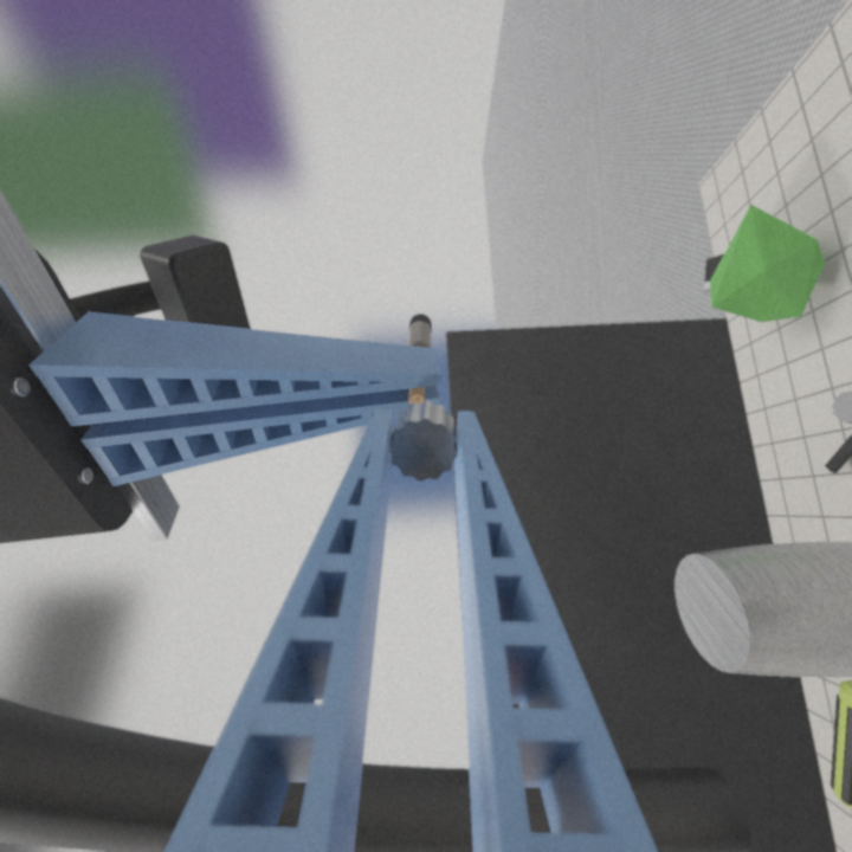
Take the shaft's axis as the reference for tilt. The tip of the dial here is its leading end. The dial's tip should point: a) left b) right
a
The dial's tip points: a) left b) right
b
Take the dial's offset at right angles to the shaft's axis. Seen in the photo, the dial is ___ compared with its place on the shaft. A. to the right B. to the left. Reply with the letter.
A
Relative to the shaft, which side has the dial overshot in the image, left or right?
Right
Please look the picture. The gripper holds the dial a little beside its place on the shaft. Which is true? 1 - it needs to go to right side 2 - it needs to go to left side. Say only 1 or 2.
2
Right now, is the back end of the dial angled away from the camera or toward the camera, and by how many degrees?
Toward the camera, 17 degrees
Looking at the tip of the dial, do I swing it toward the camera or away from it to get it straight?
Toward
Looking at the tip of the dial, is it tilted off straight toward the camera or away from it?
Away
